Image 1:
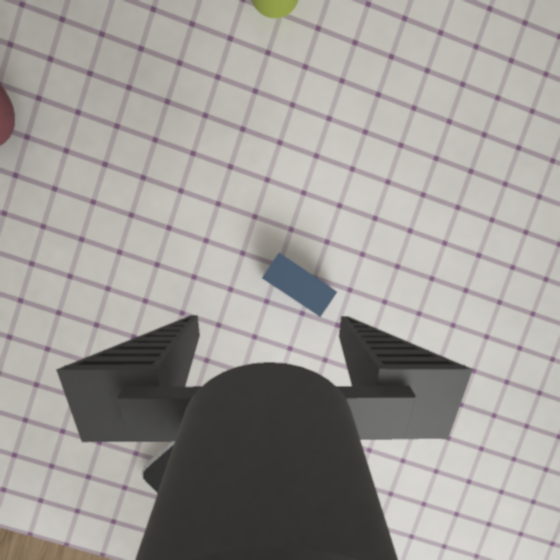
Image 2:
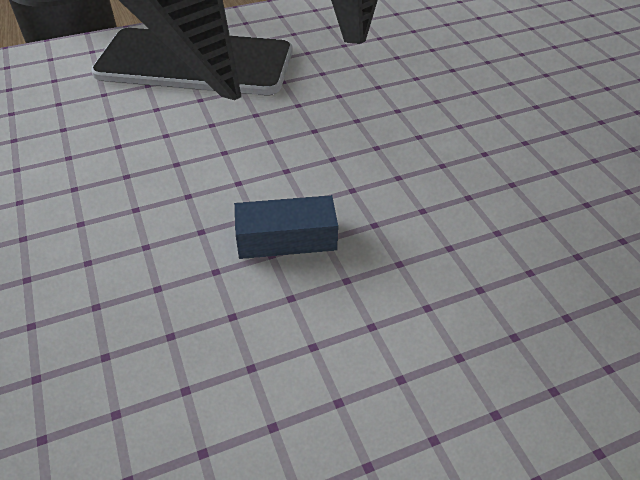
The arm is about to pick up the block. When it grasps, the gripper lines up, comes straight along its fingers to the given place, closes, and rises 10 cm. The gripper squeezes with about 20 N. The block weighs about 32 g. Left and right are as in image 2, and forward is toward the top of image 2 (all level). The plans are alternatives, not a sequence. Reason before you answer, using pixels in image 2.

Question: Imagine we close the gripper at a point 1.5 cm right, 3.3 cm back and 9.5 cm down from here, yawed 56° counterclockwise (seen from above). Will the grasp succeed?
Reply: Open fingertips: (315, 189) and (330, 284)
Their height above the table: 0.9 cm
Way in: clear.
The fingers overlap it by 1.7 cm from their tips.
Width at the pads: 2.7 cm
Once gripped, the pads press on it head-on.
Weight: about 32 g
Center of mass: (286, 226)
The pads can hold that.
Answer: Yes.

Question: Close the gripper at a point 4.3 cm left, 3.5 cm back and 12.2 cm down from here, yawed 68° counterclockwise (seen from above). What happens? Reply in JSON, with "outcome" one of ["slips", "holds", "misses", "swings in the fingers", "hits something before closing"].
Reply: Open fingertips: (219, 221) and (245, 313)
Their height above the table: -1.9 cm
Way in: a finger hits the table at (194, 203).
Answer: {"outcome": "hits something before closing"}

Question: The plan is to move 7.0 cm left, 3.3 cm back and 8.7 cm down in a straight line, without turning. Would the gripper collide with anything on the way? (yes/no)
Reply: Path of the gripper's tip: (296, 67) to (181, 223)
Height above the table: 10.3 cm to 1.7 cm
Nothing is in the way.
Answer: no

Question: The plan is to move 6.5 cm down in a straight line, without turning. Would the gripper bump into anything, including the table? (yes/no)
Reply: Path of the gripper's tip: (296, 67) to (298, 161)
Height above the table: 10.3 cm to 3.8 cm
Nothing is in the way.
Answer: no

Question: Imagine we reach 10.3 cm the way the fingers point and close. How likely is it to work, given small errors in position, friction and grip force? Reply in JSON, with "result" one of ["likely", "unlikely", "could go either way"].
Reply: Open fingertips: (284, 260) and (381, 200)
Their height above the table: 0.7 cm
Way in: a finger hits the block at (268, 232).
Answer: {"result": "unlikely"}
